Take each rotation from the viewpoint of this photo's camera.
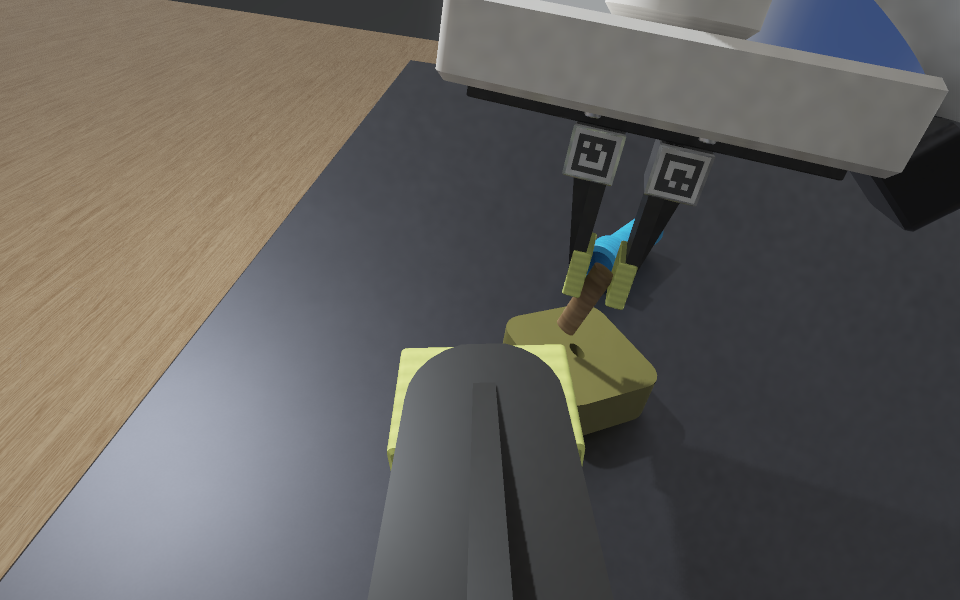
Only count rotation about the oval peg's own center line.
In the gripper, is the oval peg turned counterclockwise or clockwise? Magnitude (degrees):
clockwise, 27°

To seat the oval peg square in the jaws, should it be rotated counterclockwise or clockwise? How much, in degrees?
counterclockwise, 27°

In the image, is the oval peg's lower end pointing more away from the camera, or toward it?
away
